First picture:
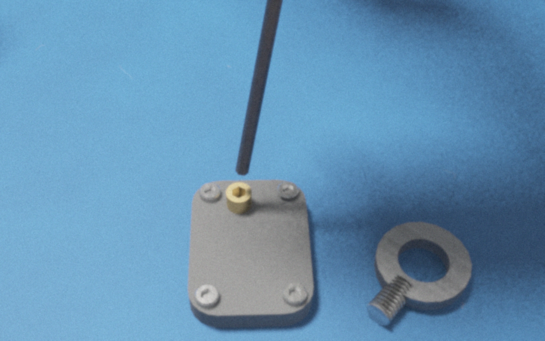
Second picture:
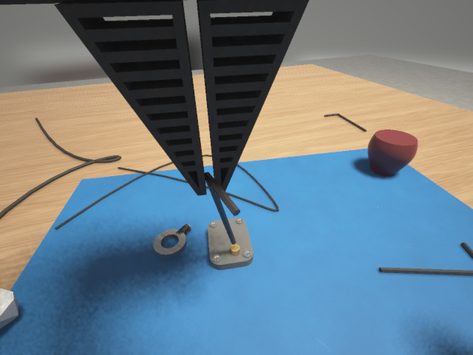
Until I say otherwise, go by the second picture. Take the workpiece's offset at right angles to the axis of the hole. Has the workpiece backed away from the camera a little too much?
No
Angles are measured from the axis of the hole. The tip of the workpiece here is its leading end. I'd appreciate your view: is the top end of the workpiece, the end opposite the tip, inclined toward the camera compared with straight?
Yes
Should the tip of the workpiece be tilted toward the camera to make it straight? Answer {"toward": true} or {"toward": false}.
{"toward": true}
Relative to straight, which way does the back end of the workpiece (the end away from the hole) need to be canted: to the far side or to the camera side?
Far side
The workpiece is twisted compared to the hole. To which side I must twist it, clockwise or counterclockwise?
Clockwise
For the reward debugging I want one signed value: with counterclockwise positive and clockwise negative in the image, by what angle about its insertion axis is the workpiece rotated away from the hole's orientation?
23°
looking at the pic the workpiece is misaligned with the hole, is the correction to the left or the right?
to the right
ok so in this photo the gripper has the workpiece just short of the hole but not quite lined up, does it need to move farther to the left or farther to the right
farther to the right
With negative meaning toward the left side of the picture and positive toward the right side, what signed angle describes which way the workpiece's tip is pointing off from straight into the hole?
+8°
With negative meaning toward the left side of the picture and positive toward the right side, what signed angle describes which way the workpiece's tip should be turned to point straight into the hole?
-8°
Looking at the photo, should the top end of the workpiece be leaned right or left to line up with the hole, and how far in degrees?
Right, 8°
